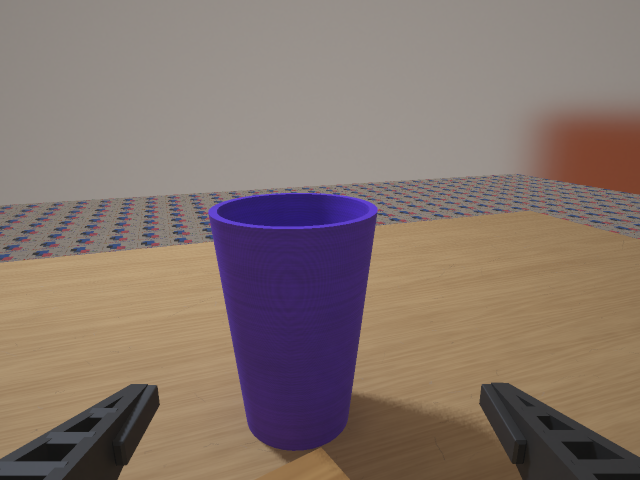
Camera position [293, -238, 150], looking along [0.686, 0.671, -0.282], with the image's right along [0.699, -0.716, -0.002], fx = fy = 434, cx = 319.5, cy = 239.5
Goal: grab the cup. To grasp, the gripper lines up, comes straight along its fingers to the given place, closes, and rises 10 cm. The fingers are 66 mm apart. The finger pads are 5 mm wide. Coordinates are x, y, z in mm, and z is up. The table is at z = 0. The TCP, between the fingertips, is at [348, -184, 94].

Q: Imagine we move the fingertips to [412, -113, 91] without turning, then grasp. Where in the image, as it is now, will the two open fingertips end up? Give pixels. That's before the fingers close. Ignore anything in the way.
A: [225, 258] and [383, 258]

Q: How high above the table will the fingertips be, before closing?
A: 91 mm

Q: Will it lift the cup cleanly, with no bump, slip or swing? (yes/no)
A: no
